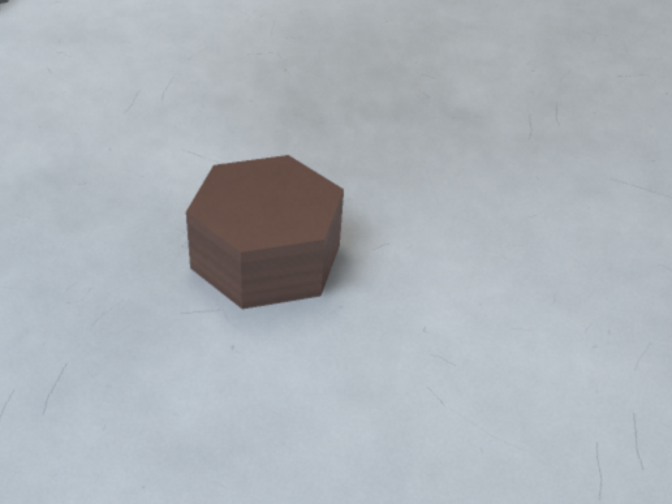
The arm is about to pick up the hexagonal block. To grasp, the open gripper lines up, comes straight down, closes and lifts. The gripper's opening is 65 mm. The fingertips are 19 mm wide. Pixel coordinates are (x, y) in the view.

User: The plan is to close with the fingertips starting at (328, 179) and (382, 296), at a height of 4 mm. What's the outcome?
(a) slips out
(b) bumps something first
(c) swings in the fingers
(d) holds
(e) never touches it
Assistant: a
